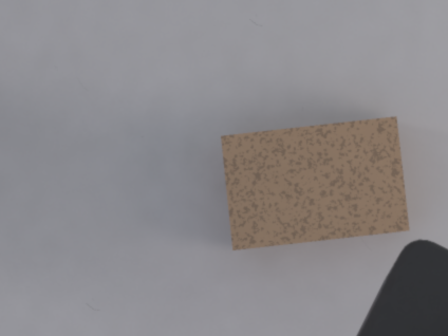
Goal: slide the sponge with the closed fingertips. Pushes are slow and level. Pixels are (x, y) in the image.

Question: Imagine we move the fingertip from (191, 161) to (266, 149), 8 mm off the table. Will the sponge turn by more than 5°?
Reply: Yes
